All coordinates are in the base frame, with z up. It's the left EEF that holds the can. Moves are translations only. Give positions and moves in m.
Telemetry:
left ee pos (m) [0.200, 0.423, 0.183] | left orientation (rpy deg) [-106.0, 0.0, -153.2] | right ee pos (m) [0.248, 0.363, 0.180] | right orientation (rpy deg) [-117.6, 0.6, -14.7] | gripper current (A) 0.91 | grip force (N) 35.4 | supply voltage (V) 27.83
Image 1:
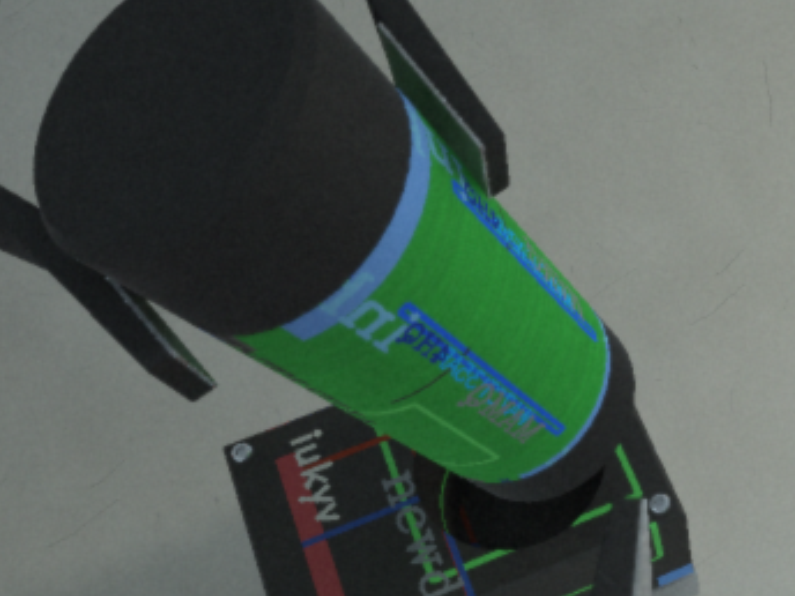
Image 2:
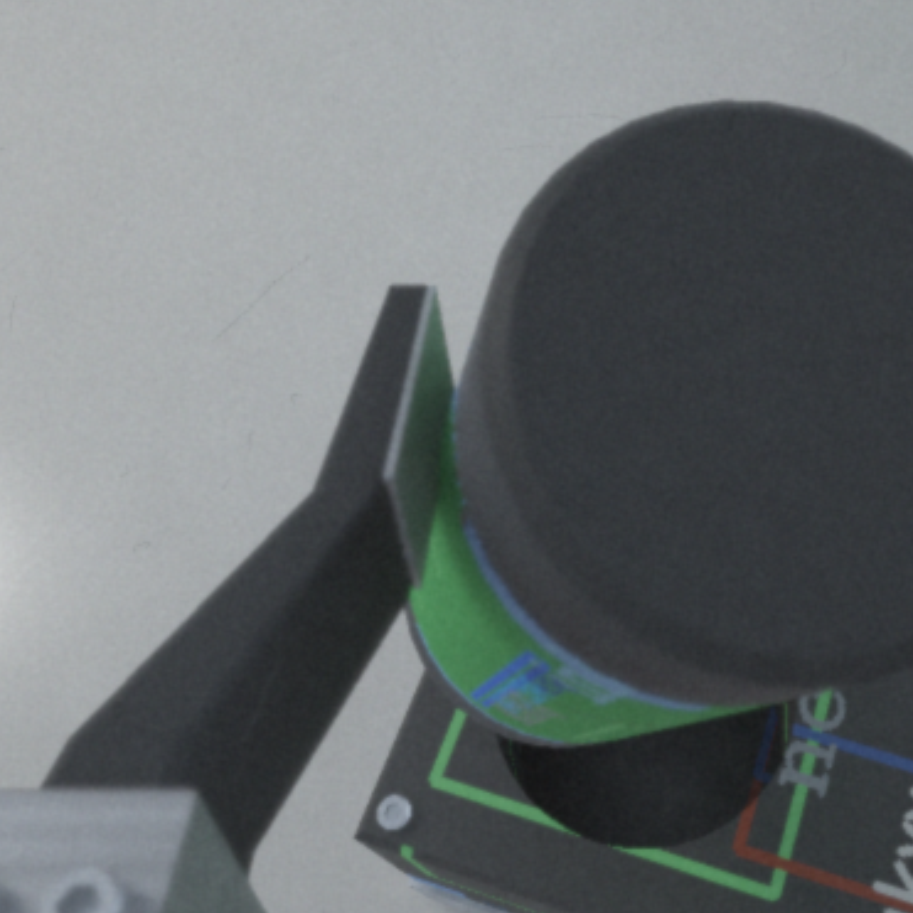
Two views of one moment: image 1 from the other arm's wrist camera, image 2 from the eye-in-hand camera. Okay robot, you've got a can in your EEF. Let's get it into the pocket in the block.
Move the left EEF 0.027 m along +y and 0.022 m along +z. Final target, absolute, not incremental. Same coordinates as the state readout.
[0.200, 0.450, 0.205]
